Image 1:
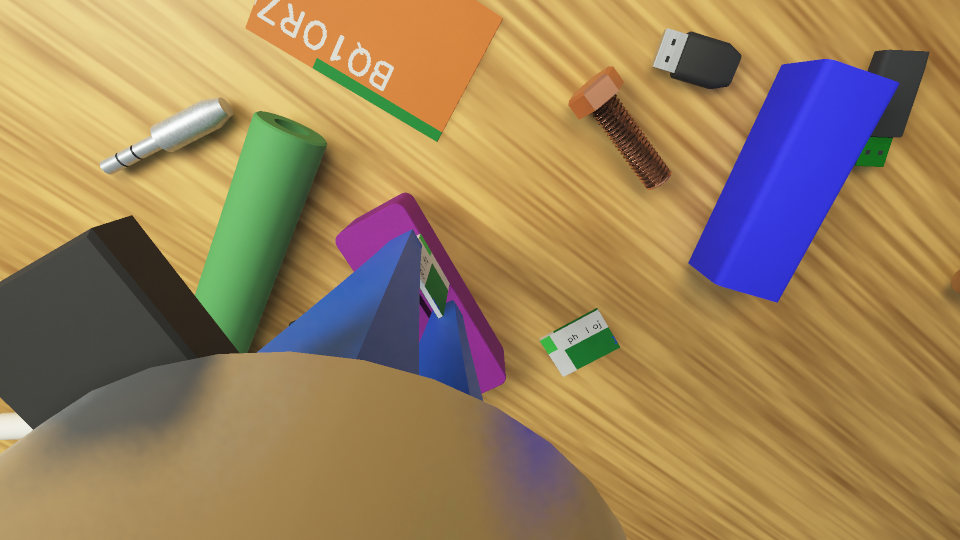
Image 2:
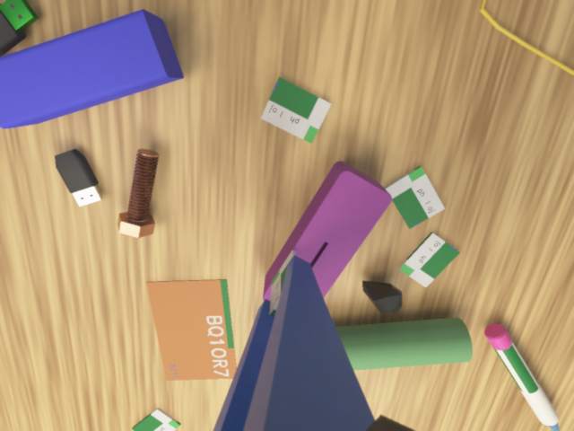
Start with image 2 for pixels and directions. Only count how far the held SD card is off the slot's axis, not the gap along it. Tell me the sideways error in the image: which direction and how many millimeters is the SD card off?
Left, 18.8 mm
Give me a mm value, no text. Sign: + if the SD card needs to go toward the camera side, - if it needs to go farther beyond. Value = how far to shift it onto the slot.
3.1
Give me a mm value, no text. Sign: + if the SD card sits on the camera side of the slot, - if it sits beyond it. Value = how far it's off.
-3.1
